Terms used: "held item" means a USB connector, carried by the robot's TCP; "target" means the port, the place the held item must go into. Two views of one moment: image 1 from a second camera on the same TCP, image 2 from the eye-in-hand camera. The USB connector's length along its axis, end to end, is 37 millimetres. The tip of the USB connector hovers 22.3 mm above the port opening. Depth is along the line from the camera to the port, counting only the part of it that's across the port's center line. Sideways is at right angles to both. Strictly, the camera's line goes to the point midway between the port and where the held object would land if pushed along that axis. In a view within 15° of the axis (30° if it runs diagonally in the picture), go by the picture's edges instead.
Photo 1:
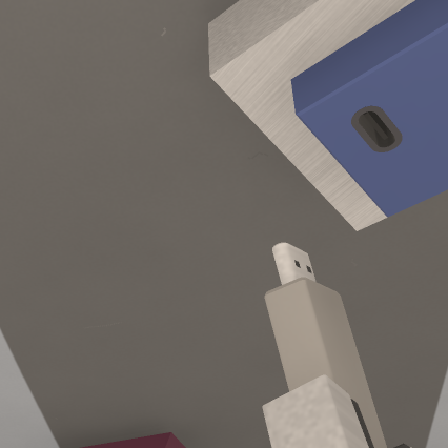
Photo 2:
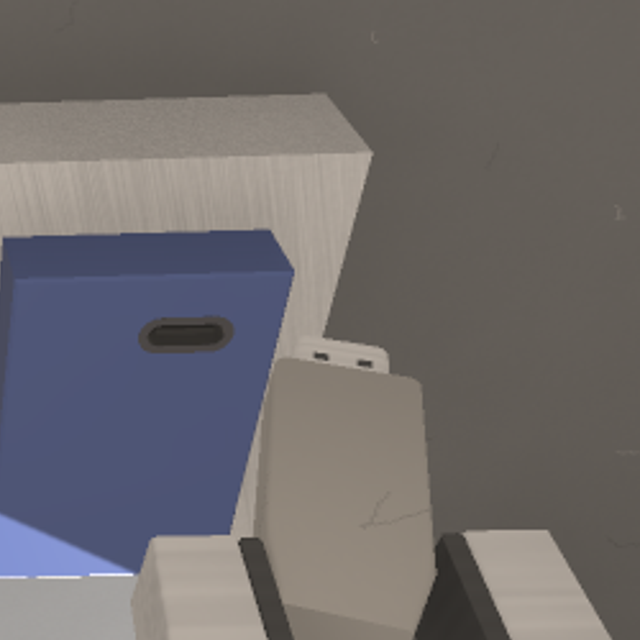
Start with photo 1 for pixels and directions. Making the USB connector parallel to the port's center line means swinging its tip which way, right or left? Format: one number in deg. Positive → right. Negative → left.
+7
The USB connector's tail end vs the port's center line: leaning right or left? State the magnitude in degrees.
right, 7 degrees
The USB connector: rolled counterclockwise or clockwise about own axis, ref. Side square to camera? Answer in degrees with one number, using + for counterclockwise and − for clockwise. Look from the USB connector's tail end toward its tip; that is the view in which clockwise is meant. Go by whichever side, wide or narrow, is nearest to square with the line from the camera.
+22
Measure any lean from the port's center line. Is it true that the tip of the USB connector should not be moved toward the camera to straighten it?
Yes
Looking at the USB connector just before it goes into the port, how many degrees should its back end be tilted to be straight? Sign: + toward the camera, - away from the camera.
+18°
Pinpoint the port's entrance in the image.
(376, 129)
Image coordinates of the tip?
(289, 250)
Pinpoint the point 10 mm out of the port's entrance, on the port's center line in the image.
(386, 173)
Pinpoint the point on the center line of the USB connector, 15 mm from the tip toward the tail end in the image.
(316, 343)
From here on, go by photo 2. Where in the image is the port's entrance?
(186, 335)
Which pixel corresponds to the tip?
(339, 350)
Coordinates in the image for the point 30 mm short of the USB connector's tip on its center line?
(339, 572)
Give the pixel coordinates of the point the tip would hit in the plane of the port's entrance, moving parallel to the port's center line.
(266, 228)
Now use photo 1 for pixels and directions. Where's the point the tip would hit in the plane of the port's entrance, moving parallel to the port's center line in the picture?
(279, 150)
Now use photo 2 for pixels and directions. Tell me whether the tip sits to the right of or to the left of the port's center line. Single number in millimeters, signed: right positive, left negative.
+12.4
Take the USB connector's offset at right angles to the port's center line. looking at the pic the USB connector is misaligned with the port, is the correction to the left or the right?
to the left
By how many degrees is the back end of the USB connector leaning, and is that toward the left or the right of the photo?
16°, toward the left.
